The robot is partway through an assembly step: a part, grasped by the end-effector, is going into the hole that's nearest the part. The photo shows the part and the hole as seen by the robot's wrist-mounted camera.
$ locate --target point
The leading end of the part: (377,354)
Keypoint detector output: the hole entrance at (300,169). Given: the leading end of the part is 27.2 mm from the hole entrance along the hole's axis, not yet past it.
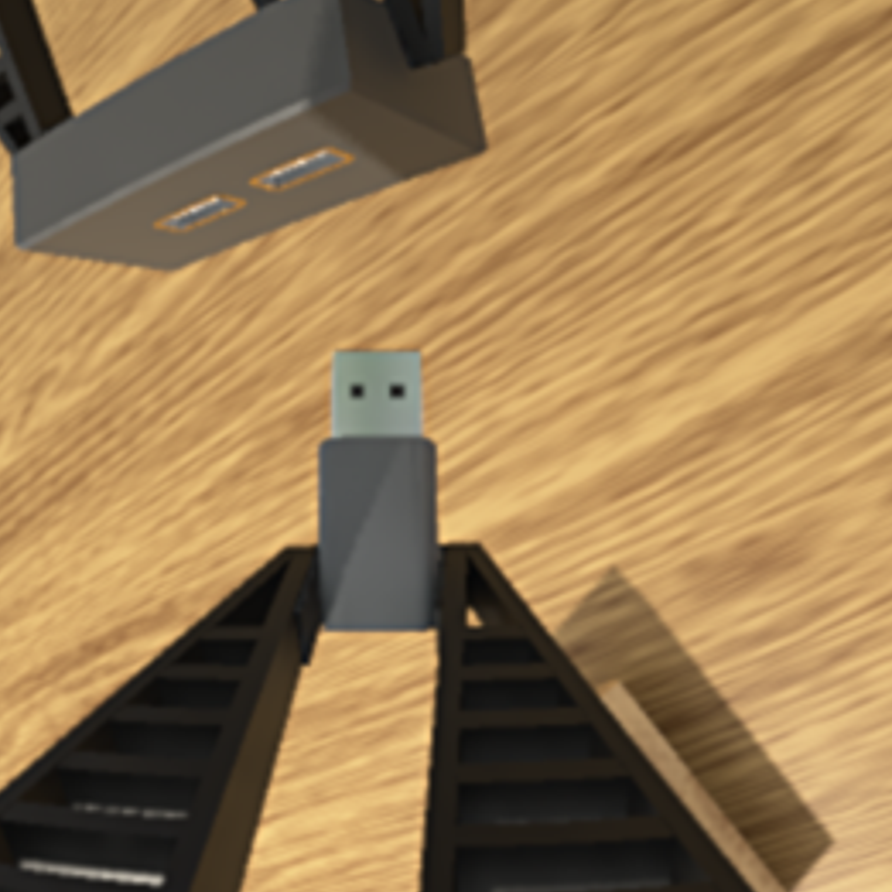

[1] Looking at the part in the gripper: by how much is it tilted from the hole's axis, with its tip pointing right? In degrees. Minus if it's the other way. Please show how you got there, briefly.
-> Tip at (377,354)
30 mm back along its center line: (379,577)
If it were straight, that would be at (416,574)
The difference has a component of 37.1 px left
At about 7.57 px/mm, that's 37.1 / 7.57 = 4.9 mm
Its back end leans asin(4.9 / 30) = 9° that way, so its tip points right
Final answer: 9

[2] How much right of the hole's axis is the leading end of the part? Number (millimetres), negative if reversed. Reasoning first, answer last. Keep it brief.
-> Tip at (377,354), hole at (300,169)
Gap along the axis ≈ 27.2 mm
Pushed straight in, it lands at (347,167)
Its miss has a component of 46.8 px right
Scale that way ≈ 7.13 px/mm
Offset = 46.8 / 7.13 = 6.6 mm
Final answer: 6.6

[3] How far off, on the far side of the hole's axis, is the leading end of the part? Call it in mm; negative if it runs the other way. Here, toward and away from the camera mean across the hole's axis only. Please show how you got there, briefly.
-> Tip at (377,354), hole at (300,169)
Gap along the axis ≈ 27.2 mm
Pushed straight in, it lands at (347,167)
Its miss has a component of 5.2 px away from the camera
Scale that way ≈ 2.5 px/mm
Offset = 5.2 / 2.5 = 2.1 mm
Final answer: 2.1

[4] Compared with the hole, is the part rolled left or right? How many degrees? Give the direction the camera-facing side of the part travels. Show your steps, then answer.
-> Across its tip, its midline runs from (333,355) to (421,354)
Matched to the hole, that would run from (342,361) to (415,347)
So it's rolled about 32° right
Final answer: 32° right

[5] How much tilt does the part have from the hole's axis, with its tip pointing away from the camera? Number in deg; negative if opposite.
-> 6

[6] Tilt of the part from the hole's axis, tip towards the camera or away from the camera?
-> Away

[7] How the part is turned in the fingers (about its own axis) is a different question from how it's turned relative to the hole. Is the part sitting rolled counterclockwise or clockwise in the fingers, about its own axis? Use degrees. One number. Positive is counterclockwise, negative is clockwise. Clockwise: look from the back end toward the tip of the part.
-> -5
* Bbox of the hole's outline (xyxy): [254, 150, 348, 187]
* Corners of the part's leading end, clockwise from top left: (332,350), (422,349), (421,358), (334,359)
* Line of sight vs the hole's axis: 69°
